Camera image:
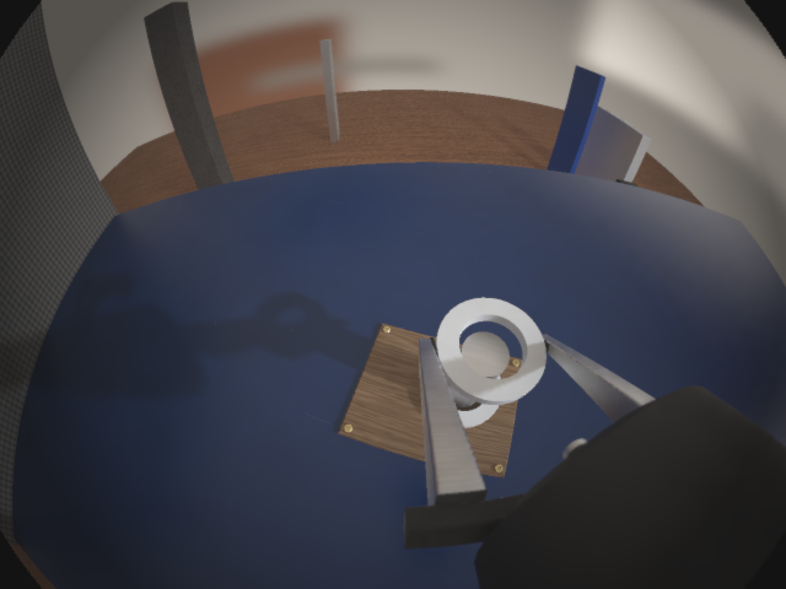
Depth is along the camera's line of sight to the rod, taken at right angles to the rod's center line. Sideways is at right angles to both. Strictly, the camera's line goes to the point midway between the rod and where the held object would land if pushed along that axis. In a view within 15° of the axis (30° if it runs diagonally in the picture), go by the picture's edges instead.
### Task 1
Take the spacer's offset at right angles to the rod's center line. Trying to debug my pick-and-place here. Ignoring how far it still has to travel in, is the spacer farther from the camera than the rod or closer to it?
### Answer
Closer
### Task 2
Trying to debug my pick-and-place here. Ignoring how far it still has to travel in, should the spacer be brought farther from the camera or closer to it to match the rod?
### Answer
Farther
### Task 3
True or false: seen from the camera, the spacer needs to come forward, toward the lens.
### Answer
False
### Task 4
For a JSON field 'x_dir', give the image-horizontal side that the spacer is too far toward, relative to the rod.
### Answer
right
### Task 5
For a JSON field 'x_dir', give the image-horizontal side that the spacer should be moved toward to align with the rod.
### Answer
left
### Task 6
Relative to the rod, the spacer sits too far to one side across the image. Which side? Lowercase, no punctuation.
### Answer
right
